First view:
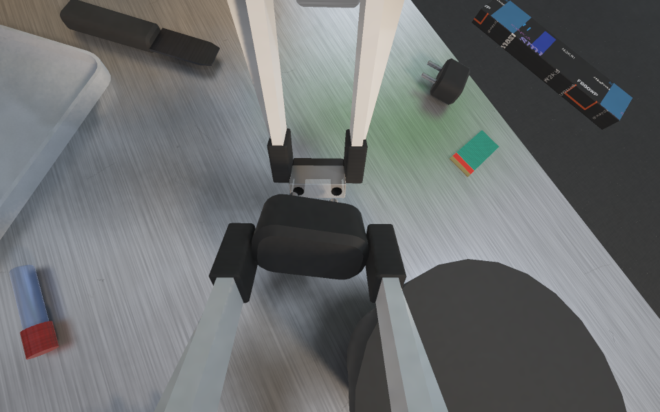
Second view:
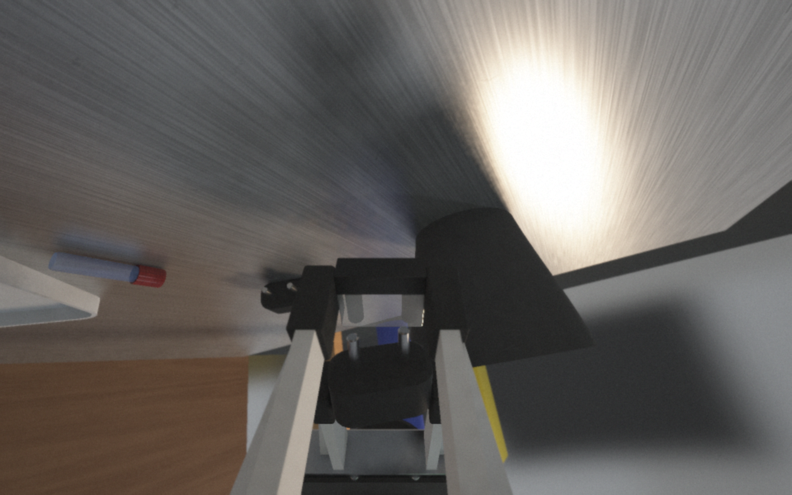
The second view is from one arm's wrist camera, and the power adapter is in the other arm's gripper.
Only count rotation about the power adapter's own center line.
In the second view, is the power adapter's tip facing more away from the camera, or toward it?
Toward

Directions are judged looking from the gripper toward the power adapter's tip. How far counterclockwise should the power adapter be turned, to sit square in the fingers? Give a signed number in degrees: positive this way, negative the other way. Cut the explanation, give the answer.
+10

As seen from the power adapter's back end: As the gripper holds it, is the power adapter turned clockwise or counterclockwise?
Clockwise

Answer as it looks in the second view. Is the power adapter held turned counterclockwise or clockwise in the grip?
Counterclockwise
